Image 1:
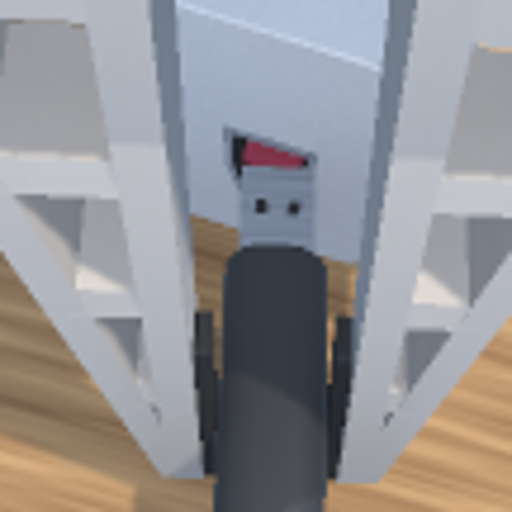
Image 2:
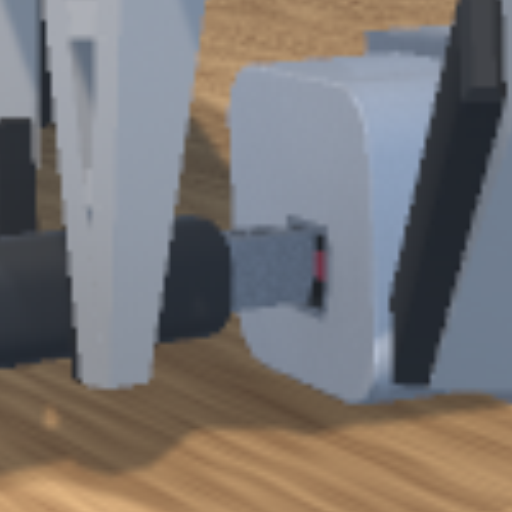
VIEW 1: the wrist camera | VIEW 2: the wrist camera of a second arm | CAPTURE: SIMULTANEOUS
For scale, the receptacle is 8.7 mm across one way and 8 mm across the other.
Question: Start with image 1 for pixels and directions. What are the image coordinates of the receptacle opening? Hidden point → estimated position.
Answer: (269, 170)

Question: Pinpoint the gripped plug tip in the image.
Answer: (277, 188)

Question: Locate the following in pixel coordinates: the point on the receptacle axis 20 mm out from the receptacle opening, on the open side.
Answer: (210, 313)

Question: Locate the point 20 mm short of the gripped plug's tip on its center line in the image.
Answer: (274, 340)

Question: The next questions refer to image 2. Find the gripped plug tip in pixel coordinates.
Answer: (291, 263)

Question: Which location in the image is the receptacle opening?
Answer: (308, 268)

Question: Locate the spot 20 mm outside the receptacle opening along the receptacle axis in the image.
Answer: (129, 289)

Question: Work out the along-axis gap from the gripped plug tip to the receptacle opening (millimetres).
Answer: 3

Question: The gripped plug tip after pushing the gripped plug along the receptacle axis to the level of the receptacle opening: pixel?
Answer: (316, 260)

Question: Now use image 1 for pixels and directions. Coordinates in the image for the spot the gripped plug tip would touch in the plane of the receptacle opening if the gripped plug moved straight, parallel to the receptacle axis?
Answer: (285, 169)

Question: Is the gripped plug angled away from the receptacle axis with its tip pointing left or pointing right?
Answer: left

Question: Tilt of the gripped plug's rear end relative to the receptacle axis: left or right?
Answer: right

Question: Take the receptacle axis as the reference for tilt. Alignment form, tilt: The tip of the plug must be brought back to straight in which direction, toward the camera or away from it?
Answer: The tip must be brought back 6° toward the camera.

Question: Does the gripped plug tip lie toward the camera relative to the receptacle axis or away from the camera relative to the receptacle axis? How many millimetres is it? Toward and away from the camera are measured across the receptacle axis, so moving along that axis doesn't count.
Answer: 1 mm toward
